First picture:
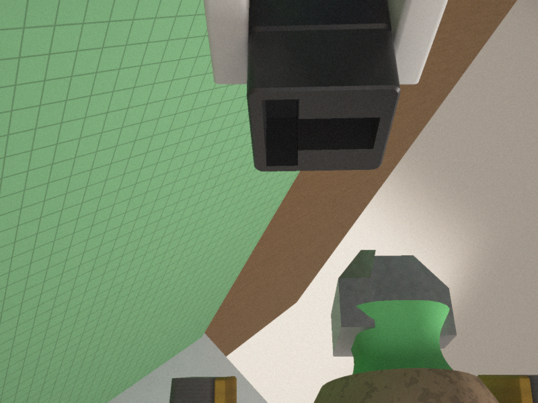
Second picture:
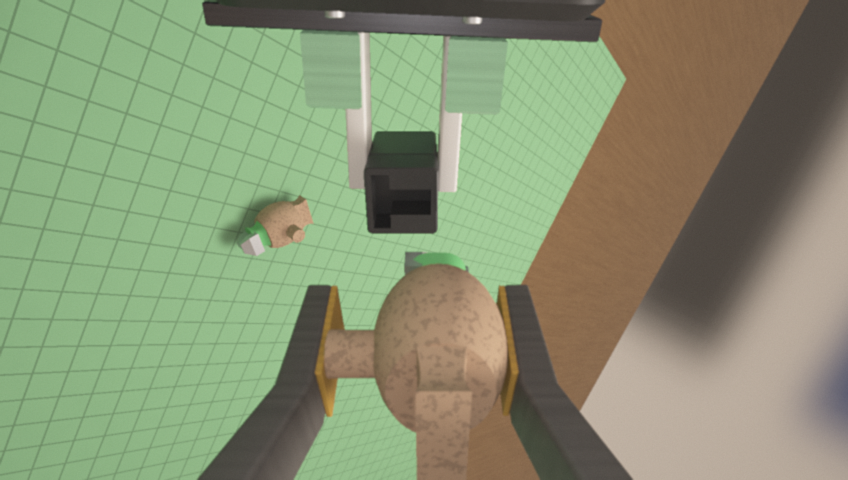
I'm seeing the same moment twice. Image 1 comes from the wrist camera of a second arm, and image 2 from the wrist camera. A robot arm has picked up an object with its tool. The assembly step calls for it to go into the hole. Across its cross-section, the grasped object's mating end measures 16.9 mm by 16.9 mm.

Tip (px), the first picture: (384, 260)
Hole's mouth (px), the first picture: (320, 134)
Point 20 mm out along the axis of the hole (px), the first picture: (326, 251)
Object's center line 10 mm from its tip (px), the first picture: (390, 320)
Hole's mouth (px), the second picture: (401, 202)
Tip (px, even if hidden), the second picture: (436, 266)
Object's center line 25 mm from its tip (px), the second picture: (438, 321)
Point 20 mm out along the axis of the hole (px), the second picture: (398, 234)
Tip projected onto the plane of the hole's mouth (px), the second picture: (435, 238)
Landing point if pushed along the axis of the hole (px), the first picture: (375, 174)

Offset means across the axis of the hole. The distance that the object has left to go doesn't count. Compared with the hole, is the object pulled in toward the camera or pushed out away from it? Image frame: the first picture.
Pushed out

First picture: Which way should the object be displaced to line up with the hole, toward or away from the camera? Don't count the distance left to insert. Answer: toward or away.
toward

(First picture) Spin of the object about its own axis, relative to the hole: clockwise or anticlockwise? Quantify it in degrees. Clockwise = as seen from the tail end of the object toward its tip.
0 degrees

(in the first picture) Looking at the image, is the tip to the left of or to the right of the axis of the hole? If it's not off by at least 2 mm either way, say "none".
Right

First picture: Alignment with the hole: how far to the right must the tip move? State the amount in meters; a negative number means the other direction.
-0.0084

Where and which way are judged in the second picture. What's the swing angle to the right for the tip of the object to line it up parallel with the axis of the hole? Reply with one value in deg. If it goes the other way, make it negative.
0
